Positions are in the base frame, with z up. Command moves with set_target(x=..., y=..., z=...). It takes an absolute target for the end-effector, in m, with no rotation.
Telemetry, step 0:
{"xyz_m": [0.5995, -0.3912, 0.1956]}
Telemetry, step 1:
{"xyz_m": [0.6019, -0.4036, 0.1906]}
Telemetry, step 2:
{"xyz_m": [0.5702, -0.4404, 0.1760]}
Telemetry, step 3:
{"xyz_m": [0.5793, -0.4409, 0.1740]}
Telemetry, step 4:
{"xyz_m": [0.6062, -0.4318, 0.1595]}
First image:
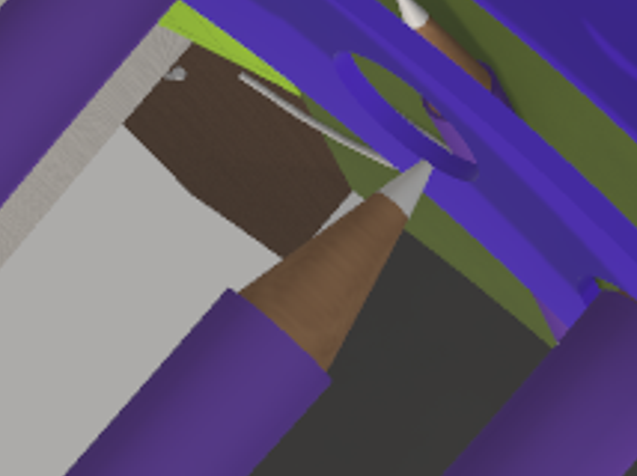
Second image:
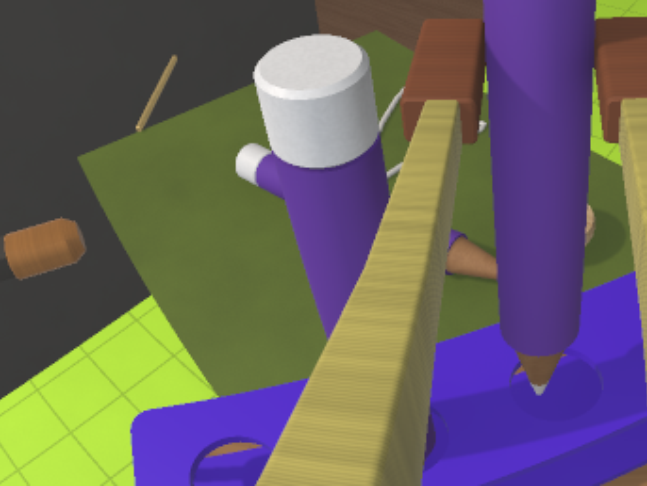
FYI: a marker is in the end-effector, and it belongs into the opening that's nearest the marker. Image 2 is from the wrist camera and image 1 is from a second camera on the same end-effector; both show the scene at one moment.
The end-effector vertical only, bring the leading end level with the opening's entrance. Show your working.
Now at [0.6062, -0.4318, 0.1595]
Move by [0.0000, 0.0000, -0.0040]
x: 0.6062 + 0.0000 = 0.6062
y: -0.4318 + 0.0000 = -0.4318
z: 0.1595 - 0.0040 = 0.1555
=> set_target(x=0.6062, y=-0.4318, z=0.1555)
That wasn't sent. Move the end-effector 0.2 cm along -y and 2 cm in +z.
set_target(x=0.6062, y=-0.4338, z=0.1795)
